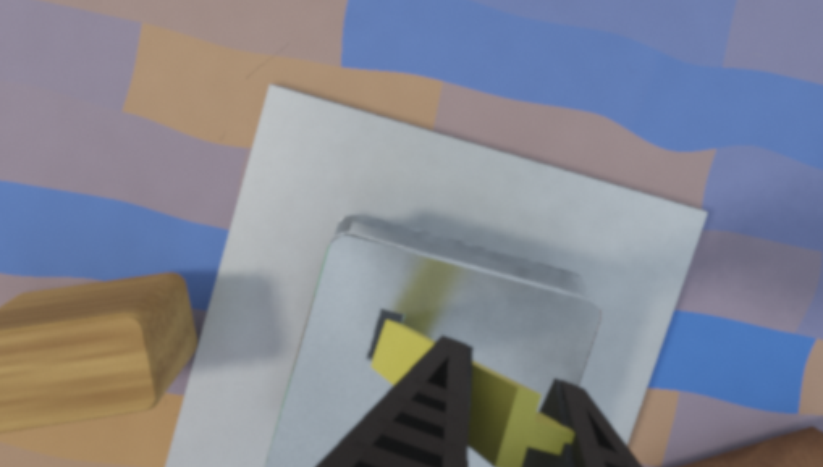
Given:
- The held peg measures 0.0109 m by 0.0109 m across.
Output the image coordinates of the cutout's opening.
[400, 341]

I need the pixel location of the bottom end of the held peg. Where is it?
[400, 349]

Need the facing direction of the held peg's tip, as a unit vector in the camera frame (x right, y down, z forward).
[-0.38, 0.09, 0.92]

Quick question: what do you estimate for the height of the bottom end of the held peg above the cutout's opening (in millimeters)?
1.7 mm

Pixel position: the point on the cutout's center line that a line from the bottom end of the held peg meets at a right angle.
[399, 344]

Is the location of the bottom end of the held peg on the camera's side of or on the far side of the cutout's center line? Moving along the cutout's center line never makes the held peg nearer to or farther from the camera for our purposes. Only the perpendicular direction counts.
Far side

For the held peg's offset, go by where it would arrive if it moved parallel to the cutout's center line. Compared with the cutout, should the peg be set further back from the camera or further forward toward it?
Further forward

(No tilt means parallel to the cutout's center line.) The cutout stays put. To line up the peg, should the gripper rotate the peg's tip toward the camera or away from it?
Rotate the tip 15° toward the camera.

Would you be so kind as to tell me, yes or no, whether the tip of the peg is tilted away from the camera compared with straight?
Yes

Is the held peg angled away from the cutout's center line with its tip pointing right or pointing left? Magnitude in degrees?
Left, 16°

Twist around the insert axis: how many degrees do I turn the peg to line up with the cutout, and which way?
5°, counterclockwise

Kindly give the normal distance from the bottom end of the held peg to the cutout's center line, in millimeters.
1.3 mm
